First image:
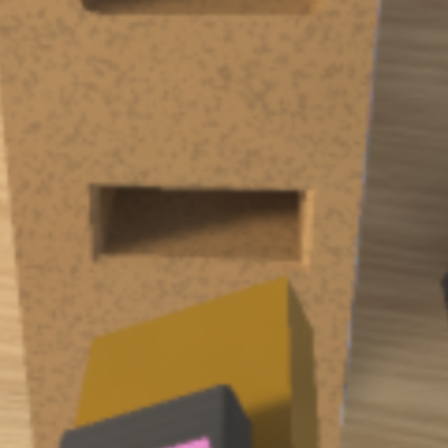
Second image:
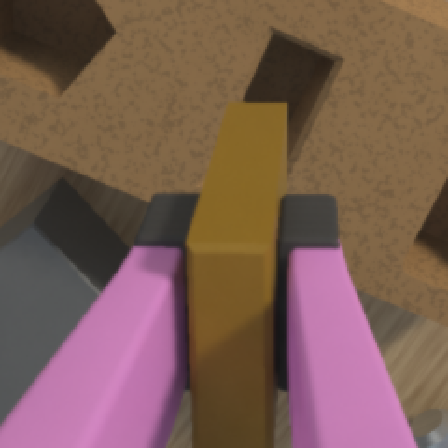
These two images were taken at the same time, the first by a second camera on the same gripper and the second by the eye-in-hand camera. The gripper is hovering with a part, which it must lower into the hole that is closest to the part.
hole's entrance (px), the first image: (200, 228)
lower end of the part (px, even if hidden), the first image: (200, 330)
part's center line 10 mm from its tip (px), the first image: (197, 372)
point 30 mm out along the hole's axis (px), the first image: (189, 333)
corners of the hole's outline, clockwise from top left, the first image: (96, 189), (305, 195), (301, 265), (100, 259)
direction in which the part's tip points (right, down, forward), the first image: [0.11, -0.52, 0.85]
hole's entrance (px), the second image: (269, 123)
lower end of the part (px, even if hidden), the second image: (258, 184)
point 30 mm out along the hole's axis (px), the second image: (261, 178)
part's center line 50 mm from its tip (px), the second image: (235, 332)
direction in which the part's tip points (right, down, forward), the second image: [0.03, -0.28, 0.96]
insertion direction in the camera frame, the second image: [0.03, -0.27, 0.96]
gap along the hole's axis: 29.2 mm
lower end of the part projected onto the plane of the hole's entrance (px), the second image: (266, 130)
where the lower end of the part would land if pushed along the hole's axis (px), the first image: (209, 228)

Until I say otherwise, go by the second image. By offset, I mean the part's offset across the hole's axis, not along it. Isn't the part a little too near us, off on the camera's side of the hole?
No

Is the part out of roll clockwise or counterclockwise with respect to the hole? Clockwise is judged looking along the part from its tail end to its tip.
counterclockwise

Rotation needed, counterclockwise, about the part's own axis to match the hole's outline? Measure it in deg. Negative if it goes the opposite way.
-24

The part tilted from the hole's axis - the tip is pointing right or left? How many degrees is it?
0°
